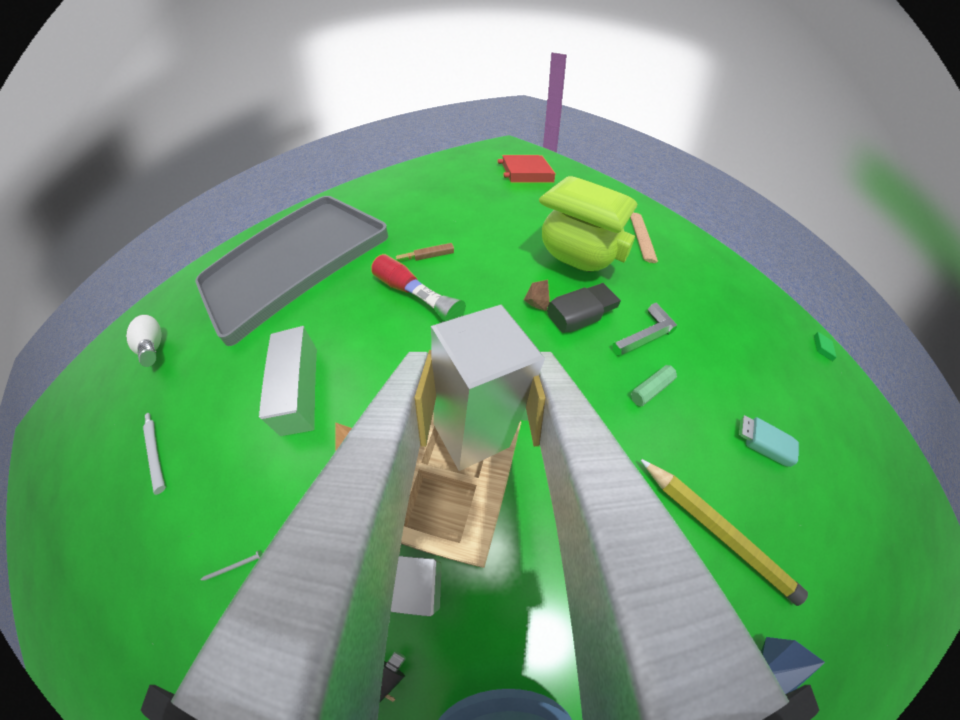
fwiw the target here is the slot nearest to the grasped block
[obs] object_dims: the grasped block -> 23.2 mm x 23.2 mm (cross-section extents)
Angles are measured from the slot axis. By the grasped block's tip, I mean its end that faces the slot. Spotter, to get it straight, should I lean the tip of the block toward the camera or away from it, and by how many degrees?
Away from the camera, 2.3°
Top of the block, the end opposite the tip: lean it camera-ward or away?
Camera-ward
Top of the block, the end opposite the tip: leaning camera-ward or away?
Away
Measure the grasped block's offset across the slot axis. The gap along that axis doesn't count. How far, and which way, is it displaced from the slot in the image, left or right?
6.0 mm right
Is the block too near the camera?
Yes
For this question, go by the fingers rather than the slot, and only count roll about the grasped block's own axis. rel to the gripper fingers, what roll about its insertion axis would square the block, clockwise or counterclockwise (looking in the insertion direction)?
clockwise
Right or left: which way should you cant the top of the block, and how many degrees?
Left, 6.0 degrees
